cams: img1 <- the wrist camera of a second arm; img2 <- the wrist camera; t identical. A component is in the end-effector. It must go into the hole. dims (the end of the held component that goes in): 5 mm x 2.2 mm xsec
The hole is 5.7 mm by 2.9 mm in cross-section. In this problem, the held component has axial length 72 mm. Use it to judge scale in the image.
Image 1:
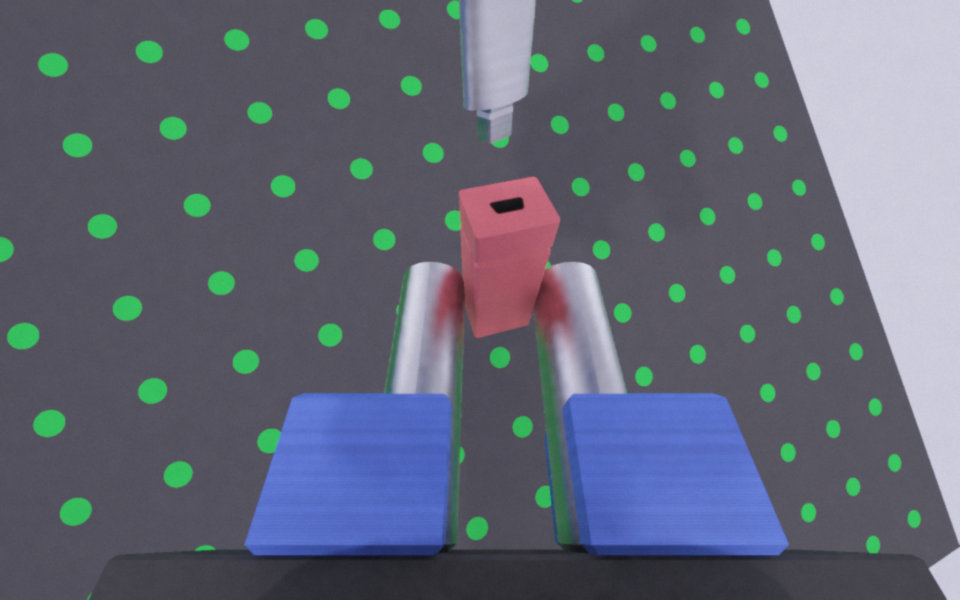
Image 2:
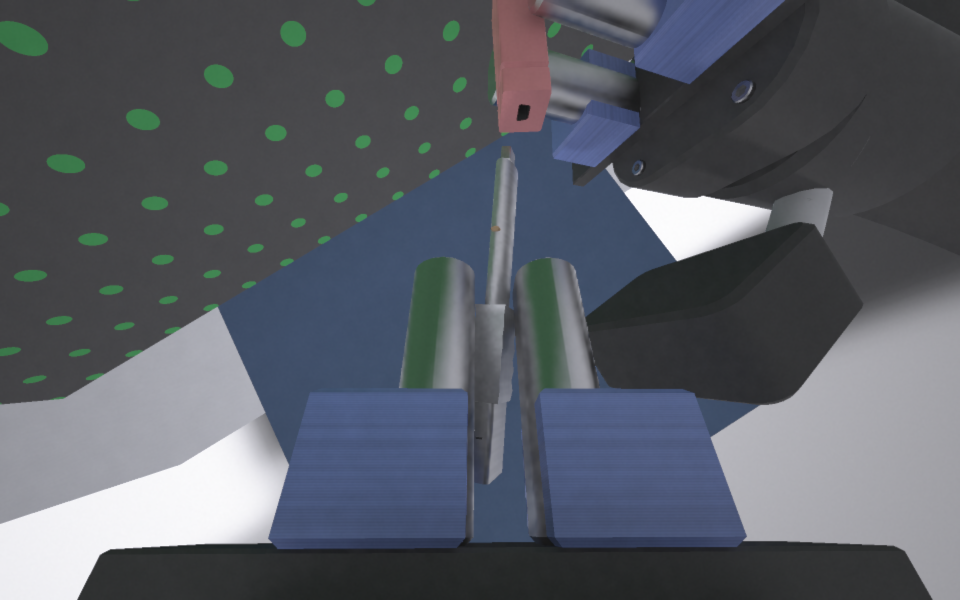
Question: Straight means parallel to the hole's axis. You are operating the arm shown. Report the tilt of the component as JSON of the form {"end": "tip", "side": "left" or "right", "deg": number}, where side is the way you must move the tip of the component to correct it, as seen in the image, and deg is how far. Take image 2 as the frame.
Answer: {"end": "tip", "side": "left", "deg": 7}

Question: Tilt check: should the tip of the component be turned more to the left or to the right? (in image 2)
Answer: left

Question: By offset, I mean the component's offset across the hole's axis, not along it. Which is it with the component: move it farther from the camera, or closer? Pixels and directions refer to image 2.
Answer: Move it closer to the camera, 0.6 mm.

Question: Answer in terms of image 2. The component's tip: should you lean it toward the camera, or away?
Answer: toward

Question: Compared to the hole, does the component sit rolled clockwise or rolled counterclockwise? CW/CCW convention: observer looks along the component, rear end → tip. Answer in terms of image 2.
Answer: Counterclockwise

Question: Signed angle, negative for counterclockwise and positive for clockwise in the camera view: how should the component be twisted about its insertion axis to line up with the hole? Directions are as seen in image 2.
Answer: 21°

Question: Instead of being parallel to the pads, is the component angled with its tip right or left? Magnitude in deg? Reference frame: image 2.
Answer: Right, 5°

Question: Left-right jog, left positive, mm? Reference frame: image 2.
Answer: -4.2 mm

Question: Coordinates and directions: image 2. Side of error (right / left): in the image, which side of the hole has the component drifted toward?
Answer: Left
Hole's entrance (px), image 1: (508, 205)
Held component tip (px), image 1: (495, 136)
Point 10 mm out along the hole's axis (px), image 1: (514, 148)
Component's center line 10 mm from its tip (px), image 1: (497, 51)
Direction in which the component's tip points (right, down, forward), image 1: [0.01, 0.63, 0.78]
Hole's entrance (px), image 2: (523, 112)
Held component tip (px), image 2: (508, 151)
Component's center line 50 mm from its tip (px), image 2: (493, 362)
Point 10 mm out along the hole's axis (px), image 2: (526, 150)
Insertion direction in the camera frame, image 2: [-0.05, -0.98, 0.18]
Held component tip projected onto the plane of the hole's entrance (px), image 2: (506, 117)
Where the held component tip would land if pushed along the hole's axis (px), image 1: (492, 190)

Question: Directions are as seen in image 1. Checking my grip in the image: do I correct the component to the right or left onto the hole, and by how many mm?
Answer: Right, 2.7 mm

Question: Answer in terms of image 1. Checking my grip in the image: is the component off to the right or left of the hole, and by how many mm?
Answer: Left, 2.7 mm
